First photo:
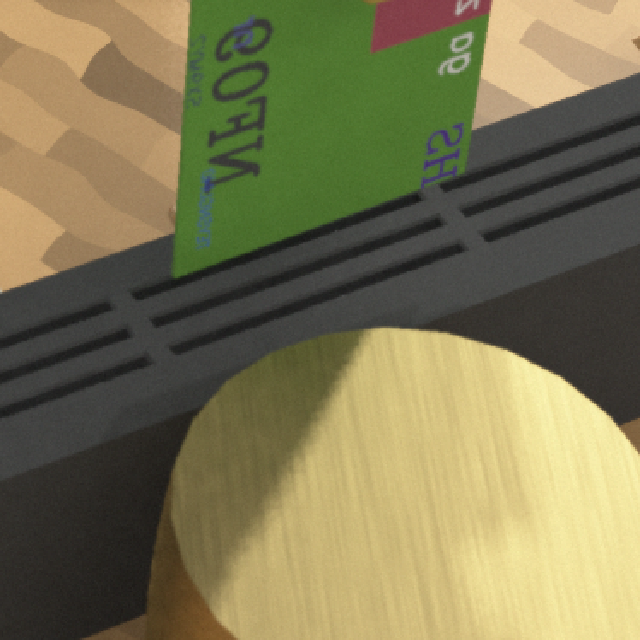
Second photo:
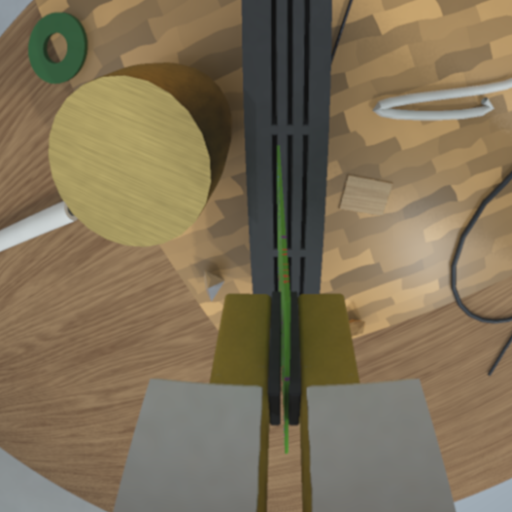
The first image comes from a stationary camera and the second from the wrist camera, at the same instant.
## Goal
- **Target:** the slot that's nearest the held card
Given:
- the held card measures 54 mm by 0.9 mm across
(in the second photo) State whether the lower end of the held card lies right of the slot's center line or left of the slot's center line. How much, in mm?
1.9 mm right

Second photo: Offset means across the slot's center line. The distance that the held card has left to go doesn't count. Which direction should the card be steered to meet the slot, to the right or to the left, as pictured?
It should be steered to the left.

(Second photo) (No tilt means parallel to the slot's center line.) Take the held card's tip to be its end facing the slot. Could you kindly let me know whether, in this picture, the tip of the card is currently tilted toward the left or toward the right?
The tip is tilted toward the left.

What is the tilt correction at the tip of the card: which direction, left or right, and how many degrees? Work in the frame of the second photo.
Right, 2°

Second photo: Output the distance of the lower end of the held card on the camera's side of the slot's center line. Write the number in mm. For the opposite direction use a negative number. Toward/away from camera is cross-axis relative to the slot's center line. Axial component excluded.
0.9

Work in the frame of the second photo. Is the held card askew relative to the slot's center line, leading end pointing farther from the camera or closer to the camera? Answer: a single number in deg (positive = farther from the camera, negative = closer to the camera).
1

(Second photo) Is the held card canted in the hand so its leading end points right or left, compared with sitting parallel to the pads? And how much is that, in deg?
2° left
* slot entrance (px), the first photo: (320, 296)
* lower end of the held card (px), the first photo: (321, 223)
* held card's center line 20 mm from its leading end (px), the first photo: (331, 131)
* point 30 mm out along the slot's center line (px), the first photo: (342, 165)
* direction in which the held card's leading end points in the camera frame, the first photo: [-0.02, 0.75, 0.67]
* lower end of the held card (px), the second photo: (278, 211)
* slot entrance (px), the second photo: (274, 196)
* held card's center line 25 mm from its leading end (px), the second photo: (280, 244)
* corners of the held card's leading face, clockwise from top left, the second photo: (277, 148), (279, 148), (280, 264), (278, 264)
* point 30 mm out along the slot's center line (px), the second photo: (272, 231)
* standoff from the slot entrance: 15.5 mm
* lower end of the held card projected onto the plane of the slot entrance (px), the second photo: (279, 194)
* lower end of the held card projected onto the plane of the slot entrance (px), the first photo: (310, 289)
